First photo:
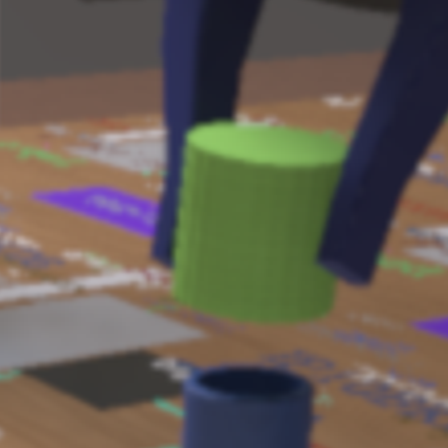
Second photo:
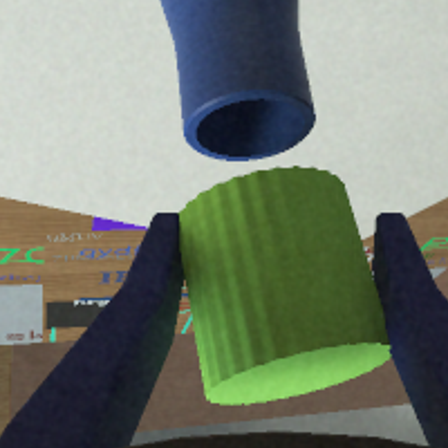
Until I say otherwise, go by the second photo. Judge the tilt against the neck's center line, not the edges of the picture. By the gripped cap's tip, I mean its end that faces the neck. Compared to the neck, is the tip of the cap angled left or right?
Left.
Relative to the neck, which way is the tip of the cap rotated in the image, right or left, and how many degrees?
Left, 5 degrees
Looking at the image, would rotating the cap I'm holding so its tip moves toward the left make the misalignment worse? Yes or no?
Yes
